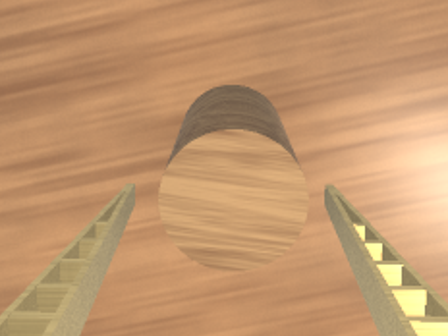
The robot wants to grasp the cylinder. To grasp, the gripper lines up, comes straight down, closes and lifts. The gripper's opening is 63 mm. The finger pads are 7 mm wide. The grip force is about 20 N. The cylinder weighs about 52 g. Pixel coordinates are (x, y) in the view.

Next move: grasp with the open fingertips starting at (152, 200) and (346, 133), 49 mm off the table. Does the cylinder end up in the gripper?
Yes
